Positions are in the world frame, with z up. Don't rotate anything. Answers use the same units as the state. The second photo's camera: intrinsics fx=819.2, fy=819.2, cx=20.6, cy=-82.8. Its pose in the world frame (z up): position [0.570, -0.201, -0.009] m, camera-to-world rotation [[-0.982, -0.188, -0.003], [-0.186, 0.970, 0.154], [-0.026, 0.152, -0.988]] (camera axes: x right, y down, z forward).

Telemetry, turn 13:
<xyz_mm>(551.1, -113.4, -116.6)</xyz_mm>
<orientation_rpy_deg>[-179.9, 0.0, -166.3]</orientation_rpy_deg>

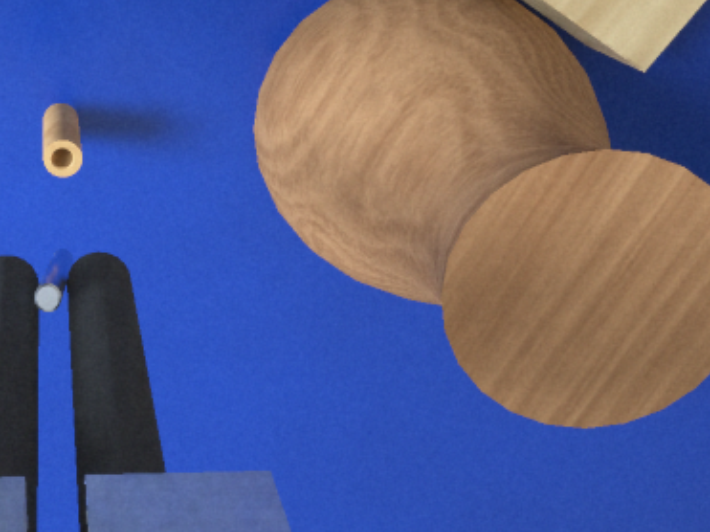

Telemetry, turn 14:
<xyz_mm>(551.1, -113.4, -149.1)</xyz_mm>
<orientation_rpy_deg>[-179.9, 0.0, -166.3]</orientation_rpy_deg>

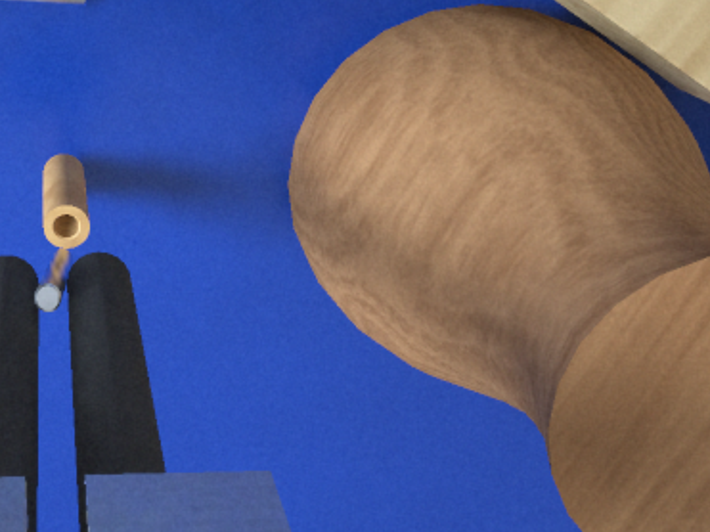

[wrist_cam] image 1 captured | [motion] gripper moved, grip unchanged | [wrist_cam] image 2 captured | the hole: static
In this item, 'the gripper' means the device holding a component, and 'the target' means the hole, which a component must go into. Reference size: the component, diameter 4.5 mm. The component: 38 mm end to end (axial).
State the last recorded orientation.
[-179.9, 0.0, -166.3]

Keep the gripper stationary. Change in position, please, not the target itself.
(0.0, 0.0, 0.0)
